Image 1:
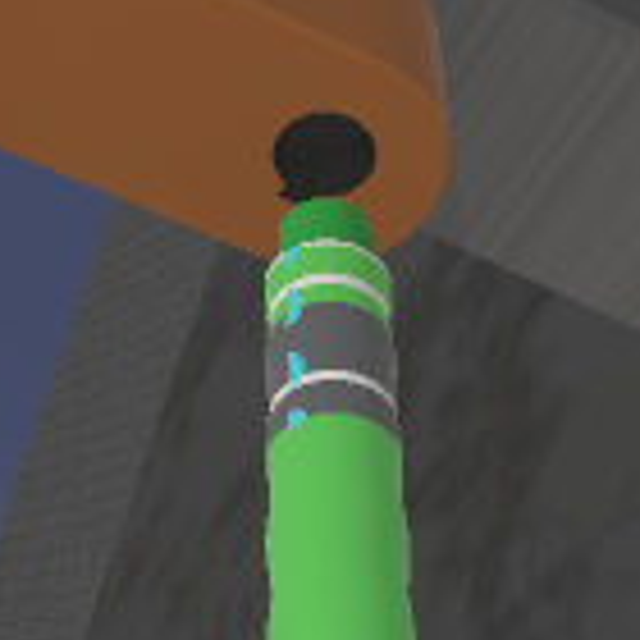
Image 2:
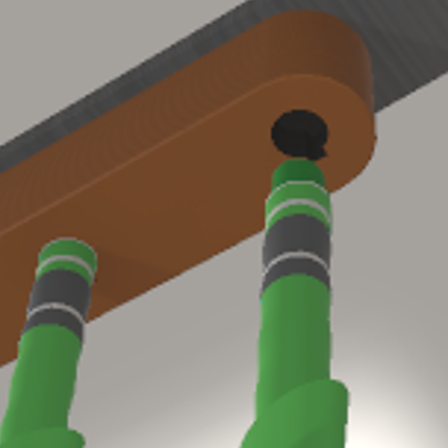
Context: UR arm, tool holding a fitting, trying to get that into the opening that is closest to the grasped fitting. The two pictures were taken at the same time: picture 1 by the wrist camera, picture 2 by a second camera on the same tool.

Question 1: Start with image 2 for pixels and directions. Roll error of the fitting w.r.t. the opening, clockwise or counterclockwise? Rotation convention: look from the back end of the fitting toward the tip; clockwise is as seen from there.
Counterclockwise
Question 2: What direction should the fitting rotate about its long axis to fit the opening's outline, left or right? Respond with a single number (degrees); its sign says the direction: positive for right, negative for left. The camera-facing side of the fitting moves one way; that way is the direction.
20
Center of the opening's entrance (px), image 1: x=324, y=155
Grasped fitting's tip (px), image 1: x=325, y=235
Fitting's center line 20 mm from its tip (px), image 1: x=332, y=408
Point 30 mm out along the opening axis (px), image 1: x=333, y=406
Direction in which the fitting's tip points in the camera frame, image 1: [0.00, -0.75, 0.66]
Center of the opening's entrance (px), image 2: x=299, y=133
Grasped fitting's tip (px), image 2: x=298, y=179
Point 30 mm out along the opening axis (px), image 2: x=299, y=271
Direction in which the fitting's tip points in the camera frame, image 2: [0.02, -0.39, 0.92]
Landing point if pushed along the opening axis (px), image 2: x=298, y=134
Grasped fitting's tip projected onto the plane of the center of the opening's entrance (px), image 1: x=322, y=154
